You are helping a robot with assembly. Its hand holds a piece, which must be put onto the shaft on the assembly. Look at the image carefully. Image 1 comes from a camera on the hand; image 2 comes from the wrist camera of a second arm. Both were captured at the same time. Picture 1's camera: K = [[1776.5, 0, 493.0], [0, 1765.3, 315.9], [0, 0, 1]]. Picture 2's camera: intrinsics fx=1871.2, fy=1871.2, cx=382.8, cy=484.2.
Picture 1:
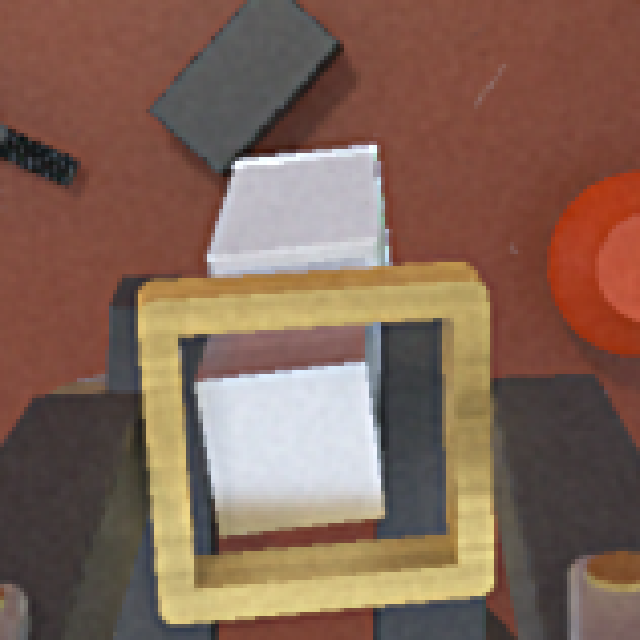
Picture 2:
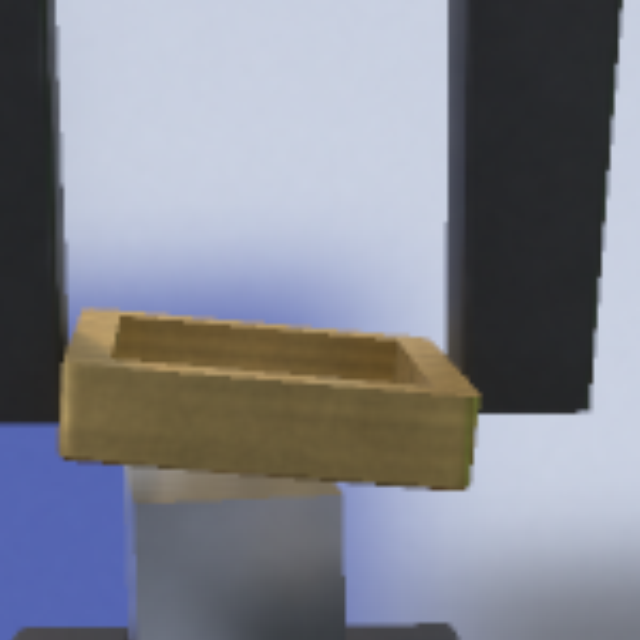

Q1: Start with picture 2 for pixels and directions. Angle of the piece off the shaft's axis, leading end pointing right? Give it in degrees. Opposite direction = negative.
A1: -6

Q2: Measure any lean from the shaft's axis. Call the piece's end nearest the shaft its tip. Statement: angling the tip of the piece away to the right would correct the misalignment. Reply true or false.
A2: true

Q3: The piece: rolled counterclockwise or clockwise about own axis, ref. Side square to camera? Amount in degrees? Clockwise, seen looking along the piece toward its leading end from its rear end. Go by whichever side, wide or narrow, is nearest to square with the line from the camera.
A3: 3° counterclockwise

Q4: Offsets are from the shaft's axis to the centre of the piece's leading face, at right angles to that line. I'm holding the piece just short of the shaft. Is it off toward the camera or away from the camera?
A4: It's off away from the camera.

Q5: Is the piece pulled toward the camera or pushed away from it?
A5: pushed

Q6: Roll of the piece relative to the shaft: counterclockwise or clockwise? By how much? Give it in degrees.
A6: 5° clockwise

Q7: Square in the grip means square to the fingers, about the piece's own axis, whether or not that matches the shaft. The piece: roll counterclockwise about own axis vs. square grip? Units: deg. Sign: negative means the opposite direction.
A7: 0

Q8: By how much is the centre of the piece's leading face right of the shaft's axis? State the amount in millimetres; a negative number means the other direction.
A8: 2.3

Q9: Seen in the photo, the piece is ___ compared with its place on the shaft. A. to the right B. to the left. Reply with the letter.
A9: A
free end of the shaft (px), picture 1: [291, 451]
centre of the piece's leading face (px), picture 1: [316, 427]
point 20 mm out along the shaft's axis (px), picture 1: [282, 543]
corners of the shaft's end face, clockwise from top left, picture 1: [195, 382], [365, 362], [384, 517], [219, 537]
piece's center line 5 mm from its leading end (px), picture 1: [321, 447]
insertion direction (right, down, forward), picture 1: [-0.07, -0.29, 0.95]
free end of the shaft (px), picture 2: [228, 476]
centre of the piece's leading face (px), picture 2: [258, 436]
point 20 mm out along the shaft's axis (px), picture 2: [223, 206]
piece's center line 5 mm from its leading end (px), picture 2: [264, 372]
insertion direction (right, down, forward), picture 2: [0.00, 0.97, 0.23]
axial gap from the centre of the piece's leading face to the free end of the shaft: 2.3 mm
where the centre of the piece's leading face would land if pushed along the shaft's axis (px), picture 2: [258, 466]
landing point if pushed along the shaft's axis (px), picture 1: [316, 418]

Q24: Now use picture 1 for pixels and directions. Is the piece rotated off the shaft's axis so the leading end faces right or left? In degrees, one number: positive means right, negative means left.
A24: -6

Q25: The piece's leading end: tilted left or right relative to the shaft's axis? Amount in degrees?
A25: 6° left
